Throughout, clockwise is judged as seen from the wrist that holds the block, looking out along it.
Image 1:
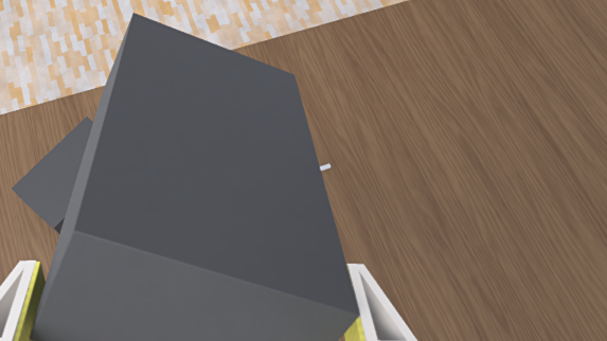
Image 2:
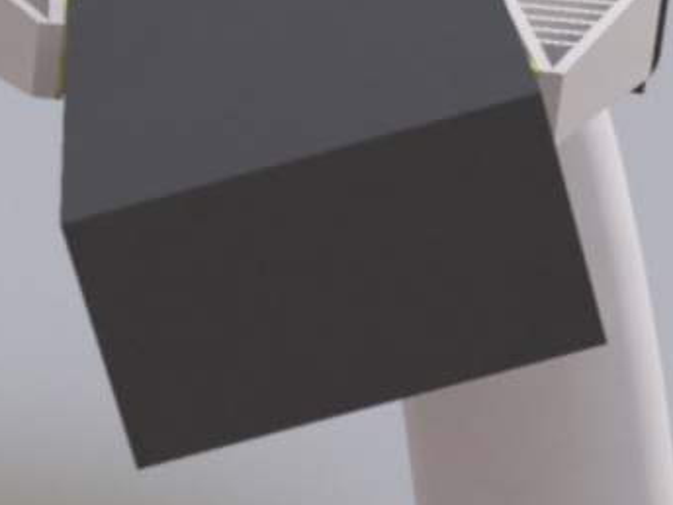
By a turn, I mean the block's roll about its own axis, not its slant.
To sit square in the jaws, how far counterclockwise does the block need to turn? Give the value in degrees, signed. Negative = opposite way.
+22

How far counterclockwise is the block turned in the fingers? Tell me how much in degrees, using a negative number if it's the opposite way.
-22

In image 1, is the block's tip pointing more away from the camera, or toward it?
Away

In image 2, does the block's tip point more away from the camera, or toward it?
Toward
